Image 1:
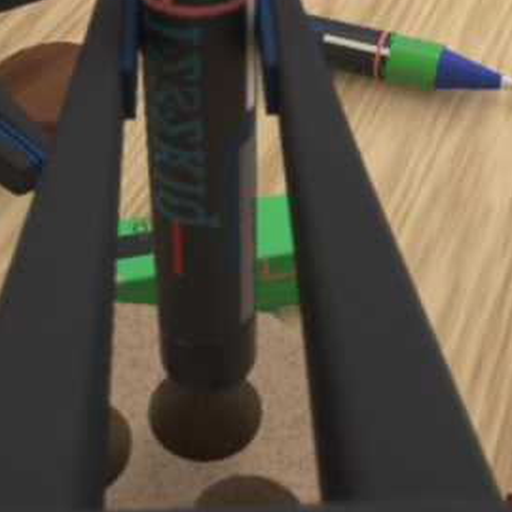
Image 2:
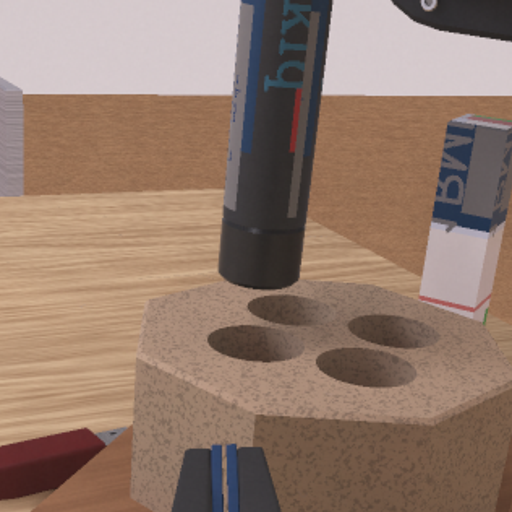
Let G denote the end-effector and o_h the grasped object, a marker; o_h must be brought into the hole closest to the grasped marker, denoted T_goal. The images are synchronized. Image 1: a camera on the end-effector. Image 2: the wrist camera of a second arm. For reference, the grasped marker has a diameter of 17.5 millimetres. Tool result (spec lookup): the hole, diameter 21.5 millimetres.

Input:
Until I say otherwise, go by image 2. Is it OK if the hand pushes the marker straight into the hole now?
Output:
Yes. It's lined up and straight, so slide it straight in.

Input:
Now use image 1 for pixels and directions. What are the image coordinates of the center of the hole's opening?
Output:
[205, 410]

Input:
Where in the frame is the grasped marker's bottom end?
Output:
[208, 355]

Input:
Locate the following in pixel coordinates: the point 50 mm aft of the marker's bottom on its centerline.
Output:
[201, 140]

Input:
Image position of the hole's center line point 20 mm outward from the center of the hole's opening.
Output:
[203, 337]

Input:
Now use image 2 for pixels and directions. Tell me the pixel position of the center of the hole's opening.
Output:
[256, 342]

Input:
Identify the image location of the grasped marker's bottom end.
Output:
[258, 277]

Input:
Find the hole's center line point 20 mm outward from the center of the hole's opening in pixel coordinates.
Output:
[264, 254]

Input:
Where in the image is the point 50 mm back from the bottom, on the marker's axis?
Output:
[283, 28]

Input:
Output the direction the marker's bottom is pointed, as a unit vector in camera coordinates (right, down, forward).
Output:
[-0.09, 0.89, 0.44]

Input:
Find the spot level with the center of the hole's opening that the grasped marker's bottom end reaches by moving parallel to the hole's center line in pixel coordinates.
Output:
[252, 342]

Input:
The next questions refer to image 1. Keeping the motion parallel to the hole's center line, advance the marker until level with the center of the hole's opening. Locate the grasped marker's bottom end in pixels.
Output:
[209, 408]

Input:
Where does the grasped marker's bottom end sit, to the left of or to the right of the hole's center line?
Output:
right
